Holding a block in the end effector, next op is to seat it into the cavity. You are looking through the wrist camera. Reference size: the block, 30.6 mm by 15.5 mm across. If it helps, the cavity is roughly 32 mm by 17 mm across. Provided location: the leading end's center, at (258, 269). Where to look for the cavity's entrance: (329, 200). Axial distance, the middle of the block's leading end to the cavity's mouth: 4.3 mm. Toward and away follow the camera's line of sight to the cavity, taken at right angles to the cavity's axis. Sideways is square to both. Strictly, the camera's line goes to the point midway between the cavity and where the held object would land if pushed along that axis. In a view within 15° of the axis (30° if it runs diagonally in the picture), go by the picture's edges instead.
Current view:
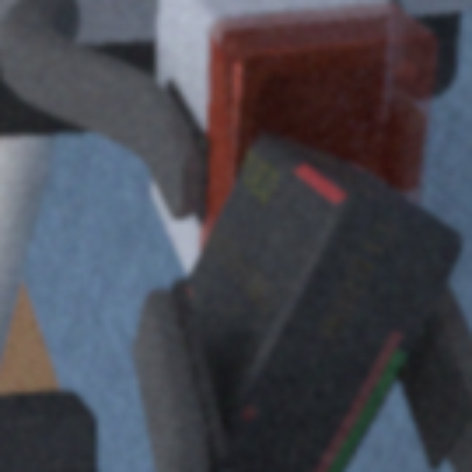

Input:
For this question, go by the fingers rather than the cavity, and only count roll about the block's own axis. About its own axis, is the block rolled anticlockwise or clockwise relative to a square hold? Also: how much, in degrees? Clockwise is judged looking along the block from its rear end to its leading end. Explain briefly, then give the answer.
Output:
Across its leading end, its midline runs from (201, 377) to (313, 155)
Square in the fingers, that would run from (253, 380) to (260, 149)
So it's rolled about 26° clockwise
Final answer: 26 deg clockwise
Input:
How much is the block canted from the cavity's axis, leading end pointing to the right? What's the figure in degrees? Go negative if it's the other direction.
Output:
-6
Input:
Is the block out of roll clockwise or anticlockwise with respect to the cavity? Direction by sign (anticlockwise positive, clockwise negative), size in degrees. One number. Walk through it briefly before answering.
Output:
Across its leading end, its midline runs from (201, 377) to (313, 155)
Matched to the cavity, that would run from (253, 380) to (260, 149)
So it's rolled about 26° clockwise
Final answer: -26
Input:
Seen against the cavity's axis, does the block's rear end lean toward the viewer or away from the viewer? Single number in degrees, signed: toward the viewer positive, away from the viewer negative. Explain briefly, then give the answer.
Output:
Leading end at (258, 269)
20 mm back along its center line: (317, 333)
If it were straight, that would be at (310, 362)
The difference has a component of 19.1 px toward the viewer
At about 7.37 px/mm, that's 19.1 / 7.37 = 2.6 mm
Its rear end leans asin(2.6 / 20) = 7° that way, so its leading end points away from the viewer
Final answer: 7
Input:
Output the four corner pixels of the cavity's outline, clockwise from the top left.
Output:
(268, 82), (408, 67), (382, 304), (250, 323)
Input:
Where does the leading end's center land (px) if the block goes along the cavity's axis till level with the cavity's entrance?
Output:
(248, 251)
